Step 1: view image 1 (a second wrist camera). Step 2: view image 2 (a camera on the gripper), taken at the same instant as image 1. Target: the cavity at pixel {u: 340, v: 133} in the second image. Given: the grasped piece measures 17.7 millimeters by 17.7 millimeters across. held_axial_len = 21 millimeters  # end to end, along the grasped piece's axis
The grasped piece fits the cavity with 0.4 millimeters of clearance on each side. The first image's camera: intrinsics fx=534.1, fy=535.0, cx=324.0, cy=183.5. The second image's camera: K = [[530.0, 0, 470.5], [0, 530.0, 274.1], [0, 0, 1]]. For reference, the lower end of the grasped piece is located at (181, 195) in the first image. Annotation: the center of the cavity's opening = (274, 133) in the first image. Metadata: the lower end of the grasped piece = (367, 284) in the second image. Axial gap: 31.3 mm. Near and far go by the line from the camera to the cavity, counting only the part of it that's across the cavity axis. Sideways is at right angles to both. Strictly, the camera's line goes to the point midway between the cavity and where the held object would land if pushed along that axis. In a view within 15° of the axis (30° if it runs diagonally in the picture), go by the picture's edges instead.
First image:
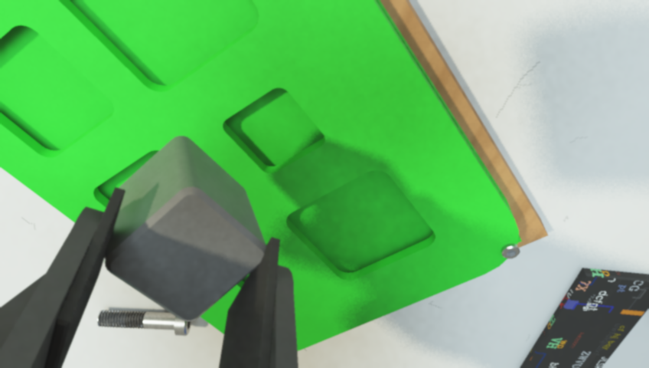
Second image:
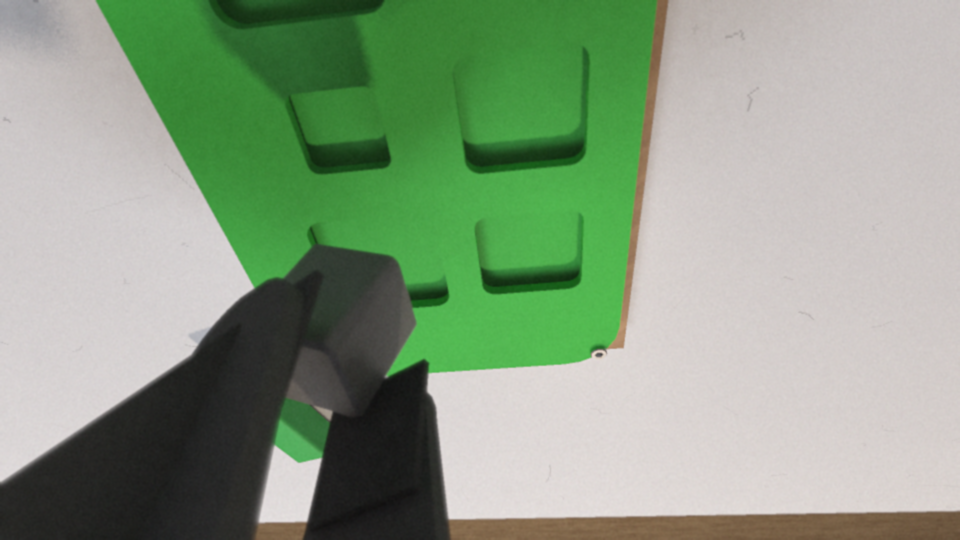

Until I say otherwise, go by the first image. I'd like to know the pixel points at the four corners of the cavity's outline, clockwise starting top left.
(218, 124), (281, 83), (329, 141), (268, 176)
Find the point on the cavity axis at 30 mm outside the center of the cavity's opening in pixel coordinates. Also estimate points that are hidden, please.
(261, 221)
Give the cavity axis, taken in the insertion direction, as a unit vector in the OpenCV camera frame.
[0.01, -0.63, 0.78]
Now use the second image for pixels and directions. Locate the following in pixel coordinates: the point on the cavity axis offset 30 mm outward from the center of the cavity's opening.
(306, 222)
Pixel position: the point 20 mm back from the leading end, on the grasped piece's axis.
(303, 370)
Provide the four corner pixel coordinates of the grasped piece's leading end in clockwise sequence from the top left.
(315, 243), (396, 256), (416, 323), (342, 308)
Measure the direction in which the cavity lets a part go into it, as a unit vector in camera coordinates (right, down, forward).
[0.01, -0.68, 0.73]
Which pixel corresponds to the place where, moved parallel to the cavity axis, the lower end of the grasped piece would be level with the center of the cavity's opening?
(388, 186)
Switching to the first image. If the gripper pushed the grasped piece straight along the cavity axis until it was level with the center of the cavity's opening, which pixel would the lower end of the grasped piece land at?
(211, 105)
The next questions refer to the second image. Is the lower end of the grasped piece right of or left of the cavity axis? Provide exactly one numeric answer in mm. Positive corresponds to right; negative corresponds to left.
13
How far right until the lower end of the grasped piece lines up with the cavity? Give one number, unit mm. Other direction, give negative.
-13
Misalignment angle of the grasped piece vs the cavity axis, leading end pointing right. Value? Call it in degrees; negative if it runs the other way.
19
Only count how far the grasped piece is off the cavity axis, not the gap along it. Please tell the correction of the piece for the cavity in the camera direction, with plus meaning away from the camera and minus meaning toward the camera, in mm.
-9 mm
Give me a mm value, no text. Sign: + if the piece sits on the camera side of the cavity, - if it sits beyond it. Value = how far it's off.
-9
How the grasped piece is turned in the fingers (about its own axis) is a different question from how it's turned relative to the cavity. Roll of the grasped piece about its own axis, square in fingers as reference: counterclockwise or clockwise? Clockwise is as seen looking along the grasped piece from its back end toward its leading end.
clockwise
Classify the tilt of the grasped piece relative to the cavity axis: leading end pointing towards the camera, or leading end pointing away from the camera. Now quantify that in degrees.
towards, 9°
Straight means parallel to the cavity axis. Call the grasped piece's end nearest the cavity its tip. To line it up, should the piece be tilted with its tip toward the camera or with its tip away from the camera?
Tilt it 9° with its tip away from the camera.
